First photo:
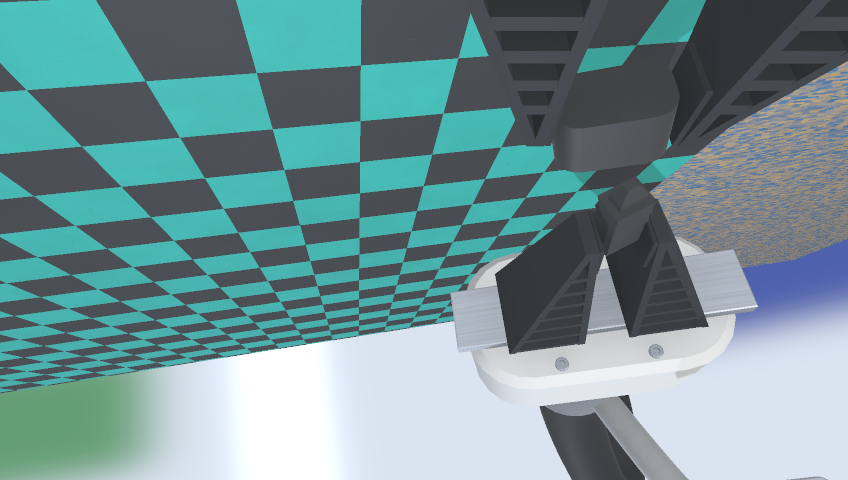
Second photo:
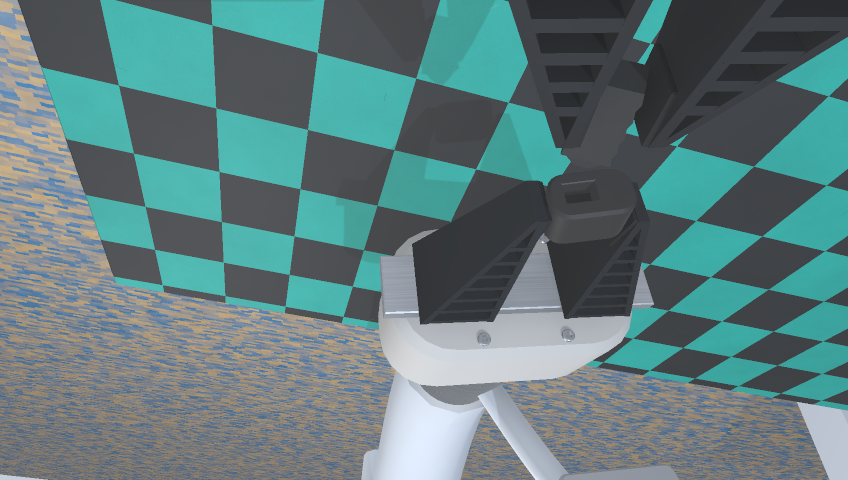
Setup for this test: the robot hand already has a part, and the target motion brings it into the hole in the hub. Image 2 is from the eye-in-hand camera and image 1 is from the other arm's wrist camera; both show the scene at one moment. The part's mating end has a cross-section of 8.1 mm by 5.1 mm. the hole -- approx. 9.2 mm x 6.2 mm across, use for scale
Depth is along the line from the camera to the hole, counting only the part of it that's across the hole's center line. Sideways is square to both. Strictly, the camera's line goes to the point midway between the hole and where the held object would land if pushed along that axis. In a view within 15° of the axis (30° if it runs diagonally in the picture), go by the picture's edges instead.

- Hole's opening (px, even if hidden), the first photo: (620, 140)
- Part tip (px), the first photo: (631, 185)
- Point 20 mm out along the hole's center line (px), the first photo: (614, 188)
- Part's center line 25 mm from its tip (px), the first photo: (615, 230)
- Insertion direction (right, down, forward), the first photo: [-0.24, -0.48, -0.85]
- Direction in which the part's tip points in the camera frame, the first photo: [-0.17, -0.45, -0.88]
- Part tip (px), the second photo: (581, 163)
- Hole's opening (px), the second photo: (581, 191)
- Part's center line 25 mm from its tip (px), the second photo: (613, 89)
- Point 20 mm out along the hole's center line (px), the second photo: (597, 148)
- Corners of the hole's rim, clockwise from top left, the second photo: (562, 184), (594, 180), (600, 199), (567, 203)
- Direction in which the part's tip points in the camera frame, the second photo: [0.00, 0.50, 0.87]
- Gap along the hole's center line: 16.9 mm
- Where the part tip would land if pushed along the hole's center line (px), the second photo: (568, 198)
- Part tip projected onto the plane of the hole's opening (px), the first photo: (639, 143)
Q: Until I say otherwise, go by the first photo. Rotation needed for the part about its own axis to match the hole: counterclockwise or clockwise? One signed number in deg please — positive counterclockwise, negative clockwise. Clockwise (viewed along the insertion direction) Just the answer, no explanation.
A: +25
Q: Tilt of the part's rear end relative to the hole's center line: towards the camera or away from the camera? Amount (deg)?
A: Away, 1°
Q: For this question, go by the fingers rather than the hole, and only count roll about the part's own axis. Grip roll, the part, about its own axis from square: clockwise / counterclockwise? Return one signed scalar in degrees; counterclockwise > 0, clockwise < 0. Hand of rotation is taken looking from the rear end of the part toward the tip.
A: -20
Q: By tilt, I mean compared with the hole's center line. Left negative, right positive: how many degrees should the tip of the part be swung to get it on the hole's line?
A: -5°
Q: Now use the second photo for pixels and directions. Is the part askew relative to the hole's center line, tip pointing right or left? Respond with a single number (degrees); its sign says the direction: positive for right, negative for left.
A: -3
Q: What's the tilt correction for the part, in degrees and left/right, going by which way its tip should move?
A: 3° right
